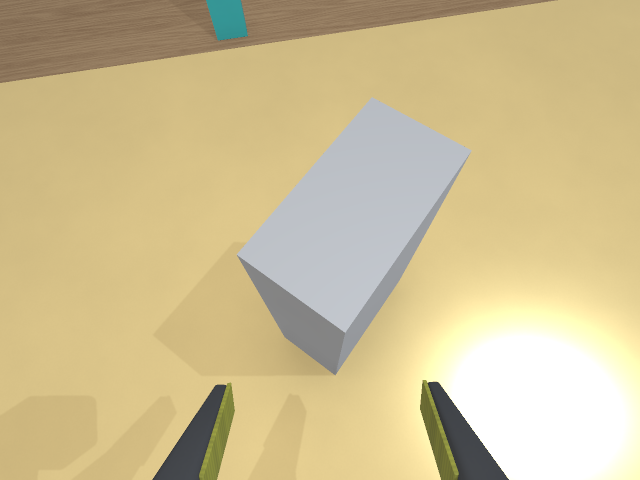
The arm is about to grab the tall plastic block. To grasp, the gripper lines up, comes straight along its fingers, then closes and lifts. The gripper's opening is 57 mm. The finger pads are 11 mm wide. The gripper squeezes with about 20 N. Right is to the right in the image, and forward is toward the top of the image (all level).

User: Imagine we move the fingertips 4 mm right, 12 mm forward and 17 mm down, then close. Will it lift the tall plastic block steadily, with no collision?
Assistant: No.

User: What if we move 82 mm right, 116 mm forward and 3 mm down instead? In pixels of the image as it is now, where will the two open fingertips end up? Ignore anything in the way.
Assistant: (452, 101) and (588, 98)

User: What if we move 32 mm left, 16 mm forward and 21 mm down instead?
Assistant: (163, 353) and (317, 350)

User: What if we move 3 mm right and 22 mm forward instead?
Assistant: (247, 323) and (422, 320)
